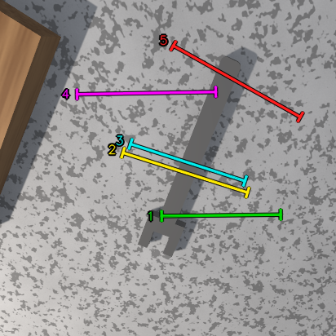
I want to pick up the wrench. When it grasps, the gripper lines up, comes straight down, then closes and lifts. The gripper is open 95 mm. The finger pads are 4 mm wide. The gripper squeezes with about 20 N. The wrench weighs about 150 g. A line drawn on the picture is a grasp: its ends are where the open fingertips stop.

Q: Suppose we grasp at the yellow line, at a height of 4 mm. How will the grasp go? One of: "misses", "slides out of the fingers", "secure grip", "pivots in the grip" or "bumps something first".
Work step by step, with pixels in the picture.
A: Open fingertips: [122, 152] and [247, 192]
Way in: clear.
The fingers overlap it by 4 mm from their tips.
Width at the pads: 13 mm
Once gripped, the pads press on it about 5° from head-on.
Weight: about 150 g
Center of mass: [186, 173], 1 mm horizontally from the middle of where it's gripped
The pads can hold that.
Answer: secure grip
